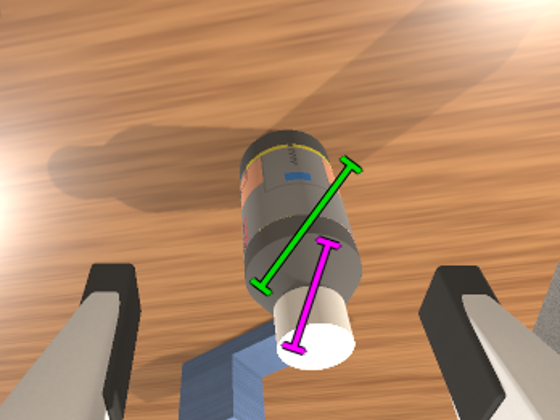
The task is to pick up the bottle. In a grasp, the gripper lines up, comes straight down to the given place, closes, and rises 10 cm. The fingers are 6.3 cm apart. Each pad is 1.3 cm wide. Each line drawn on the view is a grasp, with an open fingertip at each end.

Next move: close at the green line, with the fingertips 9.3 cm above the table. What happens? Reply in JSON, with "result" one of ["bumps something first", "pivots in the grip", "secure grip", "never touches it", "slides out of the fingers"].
{"result": "bumps something first"}
